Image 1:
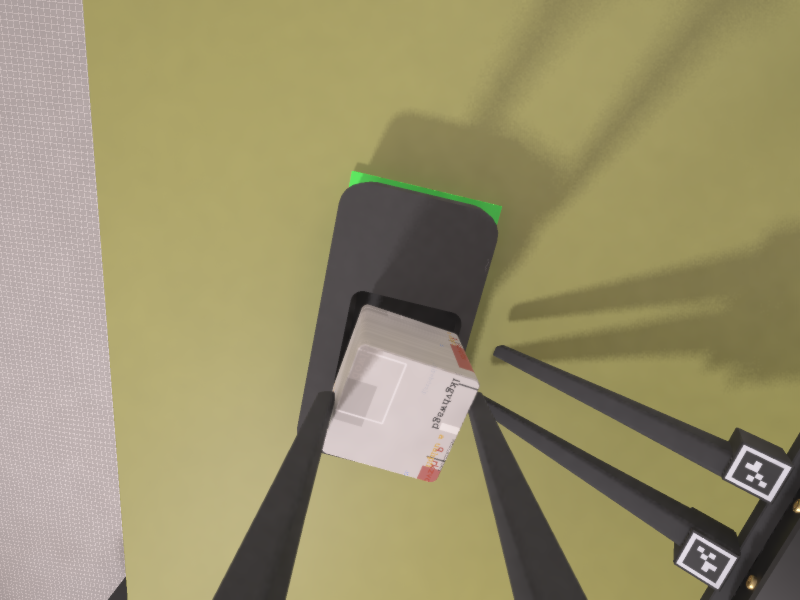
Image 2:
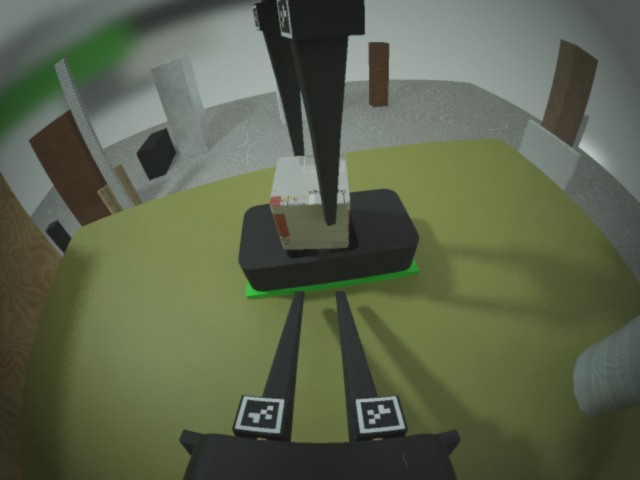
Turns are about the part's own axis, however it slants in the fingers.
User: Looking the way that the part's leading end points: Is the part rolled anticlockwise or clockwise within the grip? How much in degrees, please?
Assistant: Clockwise, 20°

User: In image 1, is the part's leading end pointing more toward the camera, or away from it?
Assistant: Away
